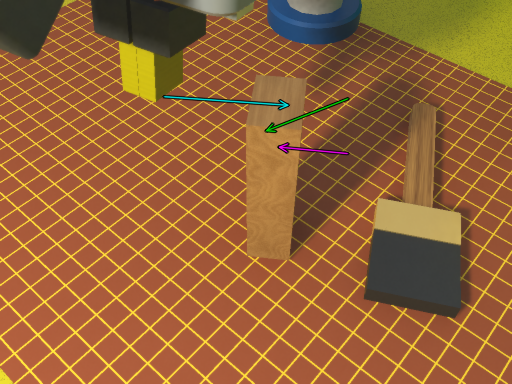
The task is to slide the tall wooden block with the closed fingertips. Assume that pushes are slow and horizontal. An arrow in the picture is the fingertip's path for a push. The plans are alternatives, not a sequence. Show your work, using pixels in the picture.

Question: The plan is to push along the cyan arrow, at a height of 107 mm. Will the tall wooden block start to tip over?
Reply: Center of mass: [274, 175]
Path: [164, 96] to [287, 105]
The push is 107 mm up, and the edge of the base is 13 mm past the center of mass.
Tipping takes table friction over about 0.1, and most tables have more.
Answer: Yes.

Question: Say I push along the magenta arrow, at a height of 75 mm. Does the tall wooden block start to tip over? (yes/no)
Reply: Center of mass: [274, 175]
Path: [347, 153] to [279, 147]
The push is 75 mm up, and the edge of the base is 14 mm past the center of mass.
Tipping takes table friction over about 0.2, and most tables have more.
Answer: yes
